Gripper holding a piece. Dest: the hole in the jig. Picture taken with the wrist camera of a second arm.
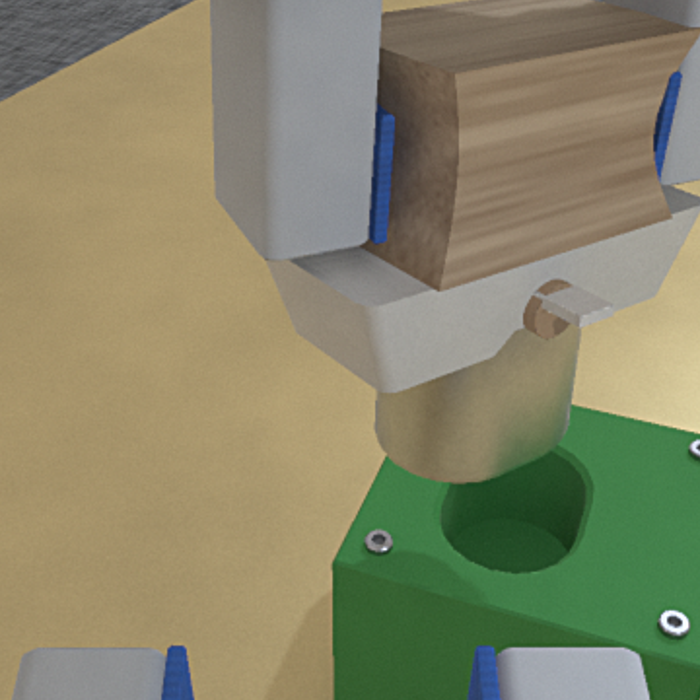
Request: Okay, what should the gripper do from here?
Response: Tilt the piece's upper end 8 deg toward the viewer, pivoting on its tip. Roll it 34 deg anticlockwise, as seen from its upper end. Shift the piece 7.4 mm to the right and 9.6 mm away from the viewer. Then guide it straight in.

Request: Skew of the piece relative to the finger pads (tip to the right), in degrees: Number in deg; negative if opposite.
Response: -2

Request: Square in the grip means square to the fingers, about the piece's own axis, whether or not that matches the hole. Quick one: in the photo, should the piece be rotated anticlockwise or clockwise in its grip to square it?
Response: It should be rotated clockwise in its grip.

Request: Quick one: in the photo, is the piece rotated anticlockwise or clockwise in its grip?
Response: It's rotated anticlockwise in its grip.

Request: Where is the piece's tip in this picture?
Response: [471, 431]

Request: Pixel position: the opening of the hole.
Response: [514, 499]

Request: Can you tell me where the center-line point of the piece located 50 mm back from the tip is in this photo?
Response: [503, 85]

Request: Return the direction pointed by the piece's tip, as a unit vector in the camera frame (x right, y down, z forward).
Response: [-0.02, 0.89, 0.46]

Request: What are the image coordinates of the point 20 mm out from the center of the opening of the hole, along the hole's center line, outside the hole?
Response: [526, 402]

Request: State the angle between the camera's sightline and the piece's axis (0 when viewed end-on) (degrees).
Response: 57 deg

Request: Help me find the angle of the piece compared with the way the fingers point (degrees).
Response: 6 deg

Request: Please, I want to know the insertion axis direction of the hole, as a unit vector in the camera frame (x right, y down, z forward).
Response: [0.01, 0.82, 0.58]

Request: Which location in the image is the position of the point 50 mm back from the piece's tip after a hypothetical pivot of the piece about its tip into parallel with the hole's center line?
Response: [499, 106]

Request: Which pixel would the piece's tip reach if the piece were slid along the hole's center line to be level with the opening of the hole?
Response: [462, 536]
